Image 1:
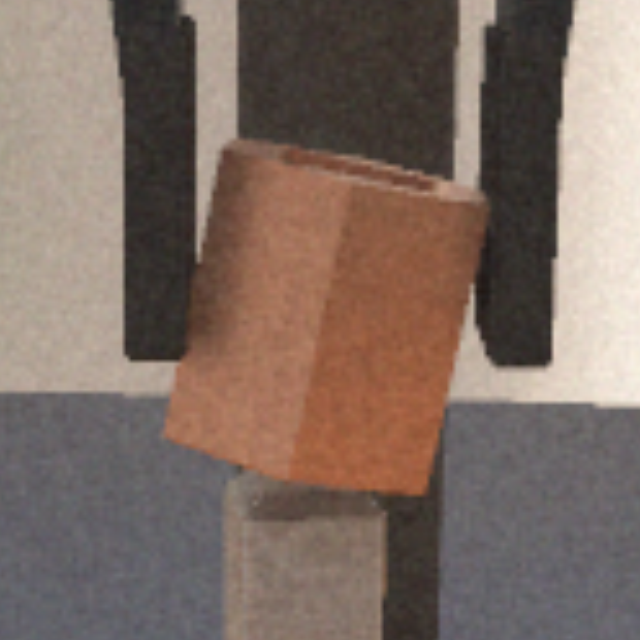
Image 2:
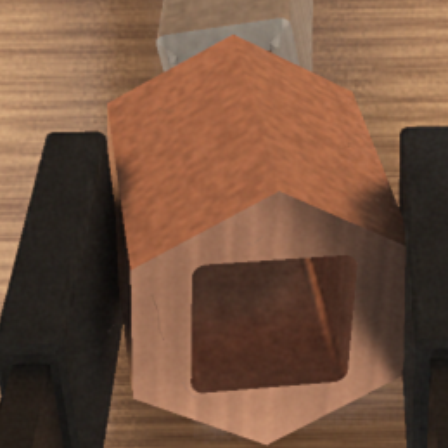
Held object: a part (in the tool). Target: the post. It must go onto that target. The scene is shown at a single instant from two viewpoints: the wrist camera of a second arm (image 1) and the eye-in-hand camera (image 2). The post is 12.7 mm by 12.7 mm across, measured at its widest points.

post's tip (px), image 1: (304, 478)
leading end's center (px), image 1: (299, 452)
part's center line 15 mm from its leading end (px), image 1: (335, 284)
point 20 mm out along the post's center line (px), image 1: (308, 255)
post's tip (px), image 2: (234, 95)
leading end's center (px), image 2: (229, 156)
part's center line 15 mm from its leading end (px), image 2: (253, 251)
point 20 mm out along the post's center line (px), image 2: (223, 228)
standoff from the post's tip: 3.5 mm
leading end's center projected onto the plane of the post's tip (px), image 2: (231, 134)
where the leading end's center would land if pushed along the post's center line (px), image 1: (298, 491)

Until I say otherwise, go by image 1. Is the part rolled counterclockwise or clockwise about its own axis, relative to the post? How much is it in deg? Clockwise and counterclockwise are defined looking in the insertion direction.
clockwise, 13.2 degrees

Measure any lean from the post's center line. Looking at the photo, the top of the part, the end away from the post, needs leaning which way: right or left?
left

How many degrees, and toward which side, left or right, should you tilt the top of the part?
10.9 degrees, left

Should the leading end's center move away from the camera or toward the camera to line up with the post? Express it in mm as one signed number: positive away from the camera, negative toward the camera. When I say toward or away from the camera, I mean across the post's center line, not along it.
+4.4

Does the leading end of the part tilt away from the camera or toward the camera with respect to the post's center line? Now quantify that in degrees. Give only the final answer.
toward, 1.9 degrees

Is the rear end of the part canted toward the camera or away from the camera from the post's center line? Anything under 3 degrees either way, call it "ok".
ok

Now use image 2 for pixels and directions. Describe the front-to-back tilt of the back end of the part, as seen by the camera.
Leaning toward the camera

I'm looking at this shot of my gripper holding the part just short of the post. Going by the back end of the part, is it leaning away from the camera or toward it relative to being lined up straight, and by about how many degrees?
Toward the camera, 3.2°

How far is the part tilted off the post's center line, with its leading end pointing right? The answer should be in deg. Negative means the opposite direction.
-10.6

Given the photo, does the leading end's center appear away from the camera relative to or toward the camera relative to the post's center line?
away

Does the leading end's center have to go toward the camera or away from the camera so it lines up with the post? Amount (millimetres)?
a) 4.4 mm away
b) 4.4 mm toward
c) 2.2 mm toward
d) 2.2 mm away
b
